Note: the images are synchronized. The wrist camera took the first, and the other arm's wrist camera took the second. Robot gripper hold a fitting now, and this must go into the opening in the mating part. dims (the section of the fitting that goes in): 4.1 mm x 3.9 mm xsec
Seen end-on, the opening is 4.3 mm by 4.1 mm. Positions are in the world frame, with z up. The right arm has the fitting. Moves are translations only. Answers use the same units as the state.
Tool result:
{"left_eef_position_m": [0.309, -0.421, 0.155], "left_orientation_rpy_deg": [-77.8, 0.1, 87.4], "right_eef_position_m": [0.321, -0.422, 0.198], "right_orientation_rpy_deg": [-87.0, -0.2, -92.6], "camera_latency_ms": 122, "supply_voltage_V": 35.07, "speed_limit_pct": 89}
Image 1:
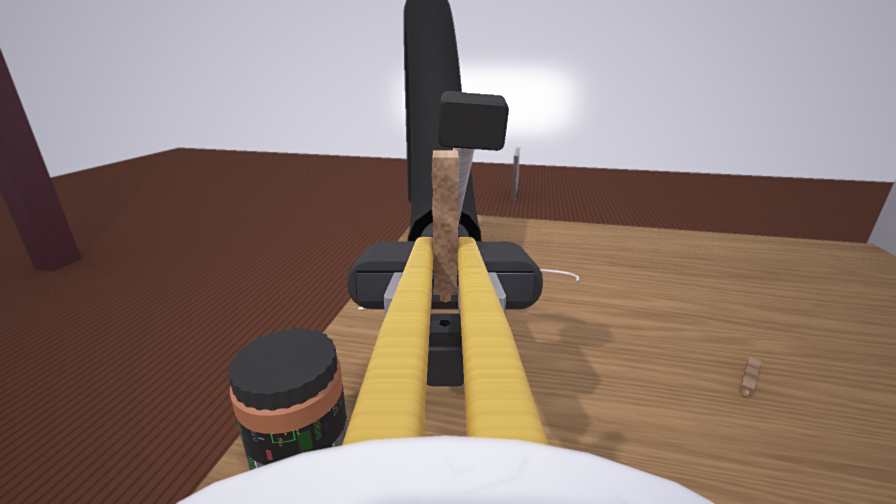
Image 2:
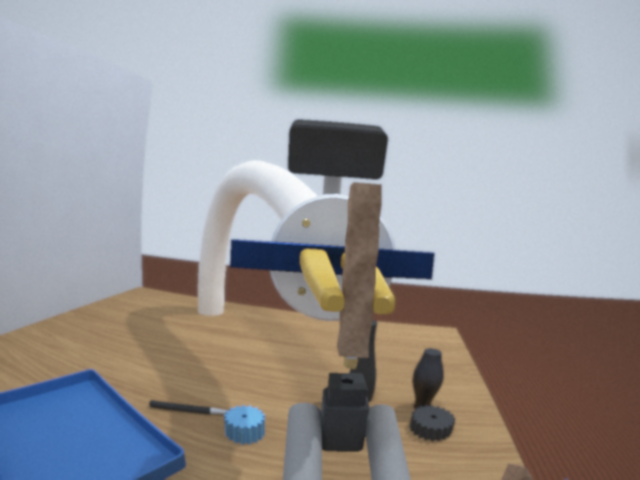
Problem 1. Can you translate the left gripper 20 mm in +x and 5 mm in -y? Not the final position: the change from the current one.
[0.020, -0.005, 0.000]

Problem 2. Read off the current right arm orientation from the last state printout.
[-87.0, -0.2, -92.6]
